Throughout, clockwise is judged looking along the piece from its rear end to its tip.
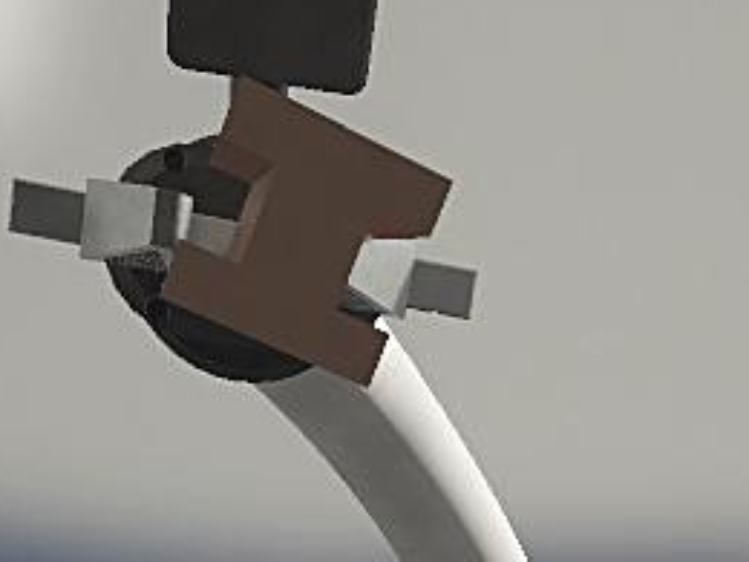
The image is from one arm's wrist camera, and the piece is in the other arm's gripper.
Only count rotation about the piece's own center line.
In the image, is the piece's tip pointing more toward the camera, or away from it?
toward
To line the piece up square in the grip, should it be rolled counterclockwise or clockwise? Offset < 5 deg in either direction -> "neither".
clockwise
